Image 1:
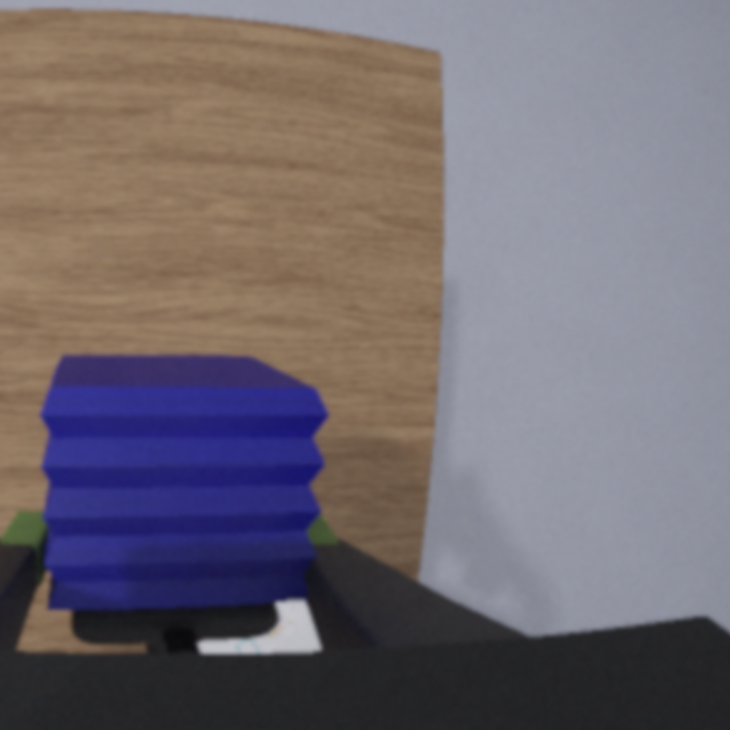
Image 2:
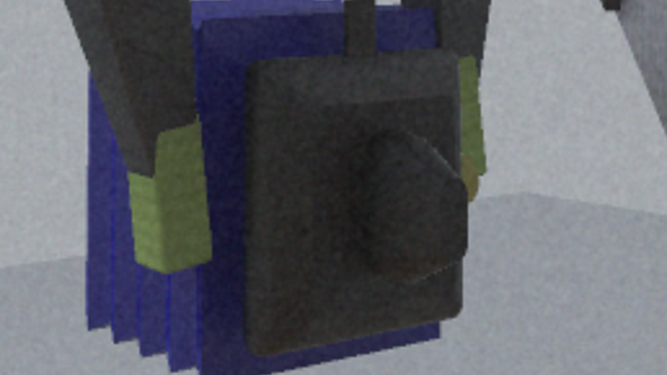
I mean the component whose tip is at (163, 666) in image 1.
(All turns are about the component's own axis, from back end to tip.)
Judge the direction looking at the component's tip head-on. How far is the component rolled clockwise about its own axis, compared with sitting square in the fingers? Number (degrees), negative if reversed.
7
